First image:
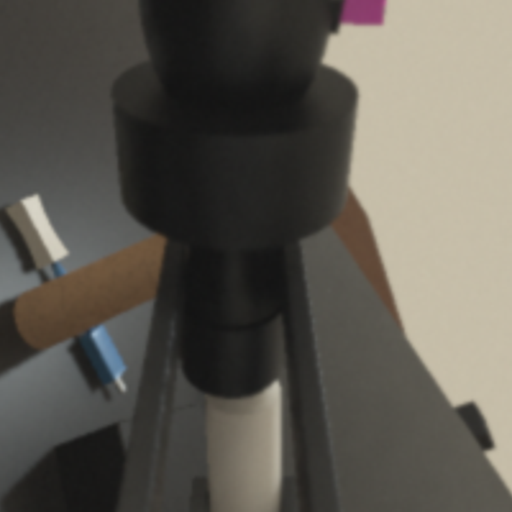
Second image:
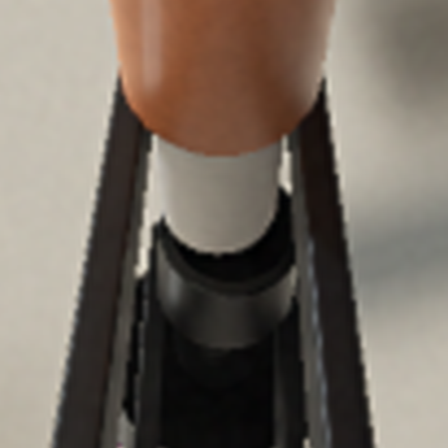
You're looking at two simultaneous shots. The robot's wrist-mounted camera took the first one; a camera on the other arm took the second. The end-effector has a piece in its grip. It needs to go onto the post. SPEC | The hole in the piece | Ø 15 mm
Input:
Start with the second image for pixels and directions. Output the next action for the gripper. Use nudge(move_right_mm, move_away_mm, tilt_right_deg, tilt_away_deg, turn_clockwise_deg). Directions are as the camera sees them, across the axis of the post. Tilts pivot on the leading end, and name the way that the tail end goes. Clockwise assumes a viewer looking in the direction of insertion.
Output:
nudge(-1.7, 1.1, 2, 10, 0)
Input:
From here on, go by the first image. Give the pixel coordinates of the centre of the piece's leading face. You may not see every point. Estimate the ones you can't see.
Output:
[232, 359]
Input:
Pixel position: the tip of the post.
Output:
[242, 381]
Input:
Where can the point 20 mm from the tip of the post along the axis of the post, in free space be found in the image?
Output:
[240, 283]
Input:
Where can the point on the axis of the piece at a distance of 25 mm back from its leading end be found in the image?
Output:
[233, 243]
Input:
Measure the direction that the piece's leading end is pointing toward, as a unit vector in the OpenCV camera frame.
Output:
[-0.03, 0.87, 0.49]
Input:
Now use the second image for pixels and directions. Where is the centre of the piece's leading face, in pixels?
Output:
[232, 227]
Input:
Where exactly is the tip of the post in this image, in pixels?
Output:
[218, 203]
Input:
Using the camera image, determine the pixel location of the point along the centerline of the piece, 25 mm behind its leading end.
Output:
[221, 315]
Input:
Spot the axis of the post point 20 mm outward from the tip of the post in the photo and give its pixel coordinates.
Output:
[217, 256]
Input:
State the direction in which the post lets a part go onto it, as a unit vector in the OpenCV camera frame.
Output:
[0.04, -0.54, -0.84]
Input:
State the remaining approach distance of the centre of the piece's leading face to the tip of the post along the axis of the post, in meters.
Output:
0.0054 m
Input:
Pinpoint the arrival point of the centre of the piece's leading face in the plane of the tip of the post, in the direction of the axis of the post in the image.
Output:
[232, 212]
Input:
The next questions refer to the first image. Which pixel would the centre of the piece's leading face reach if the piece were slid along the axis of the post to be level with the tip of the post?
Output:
[232, 385]
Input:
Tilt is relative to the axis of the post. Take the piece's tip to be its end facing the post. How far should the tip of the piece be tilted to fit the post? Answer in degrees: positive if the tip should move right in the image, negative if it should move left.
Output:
+2°
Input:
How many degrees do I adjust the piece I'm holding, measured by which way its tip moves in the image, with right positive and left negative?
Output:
2°
